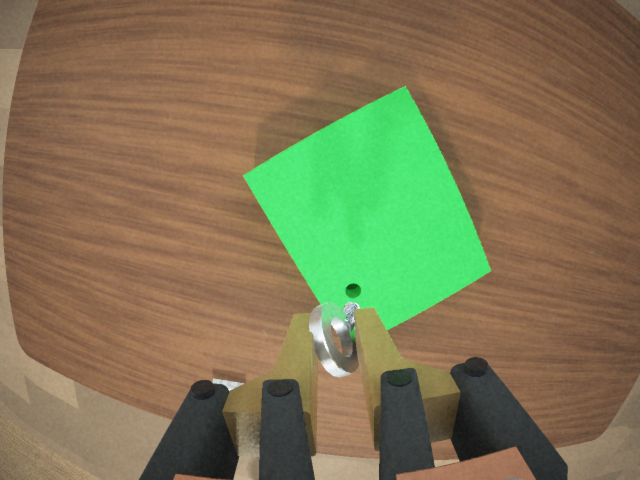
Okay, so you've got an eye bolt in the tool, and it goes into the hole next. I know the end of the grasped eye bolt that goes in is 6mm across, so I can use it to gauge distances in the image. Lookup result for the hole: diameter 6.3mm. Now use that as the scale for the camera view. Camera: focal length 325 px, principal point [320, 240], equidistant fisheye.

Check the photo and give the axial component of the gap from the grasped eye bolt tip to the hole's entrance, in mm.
17
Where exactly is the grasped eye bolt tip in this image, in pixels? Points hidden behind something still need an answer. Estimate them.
[352, 309]
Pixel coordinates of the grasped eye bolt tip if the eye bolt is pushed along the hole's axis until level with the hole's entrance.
[348, 290]
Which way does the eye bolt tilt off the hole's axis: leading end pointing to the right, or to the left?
Right
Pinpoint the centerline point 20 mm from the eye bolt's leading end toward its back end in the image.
[336, 339]
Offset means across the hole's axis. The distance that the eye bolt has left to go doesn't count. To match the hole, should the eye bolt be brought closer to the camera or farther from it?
Farther
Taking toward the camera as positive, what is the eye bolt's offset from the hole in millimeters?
1 mm
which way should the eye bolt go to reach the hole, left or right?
right
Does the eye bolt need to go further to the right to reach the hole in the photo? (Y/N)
Y
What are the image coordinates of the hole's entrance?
[353, 290]
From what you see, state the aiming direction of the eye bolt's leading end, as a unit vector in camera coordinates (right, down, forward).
[0.30, -0.21, 0.93]
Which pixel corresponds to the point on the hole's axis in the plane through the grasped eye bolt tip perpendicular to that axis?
[357, 310]
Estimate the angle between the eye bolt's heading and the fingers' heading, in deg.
17
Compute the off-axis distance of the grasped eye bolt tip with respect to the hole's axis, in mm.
2
